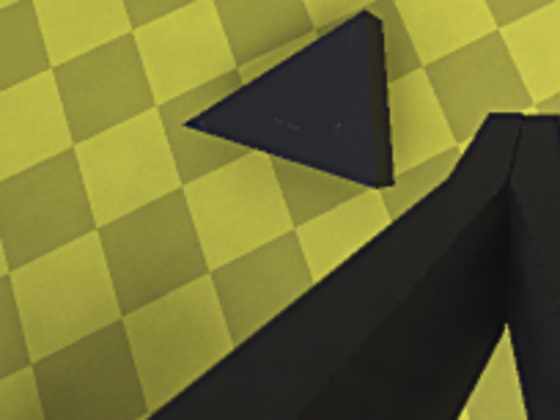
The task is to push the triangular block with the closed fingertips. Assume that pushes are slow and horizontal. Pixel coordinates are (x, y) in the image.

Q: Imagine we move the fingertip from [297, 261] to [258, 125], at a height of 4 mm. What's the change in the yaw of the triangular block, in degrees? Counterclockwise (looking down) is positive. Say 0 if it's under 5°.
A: -32
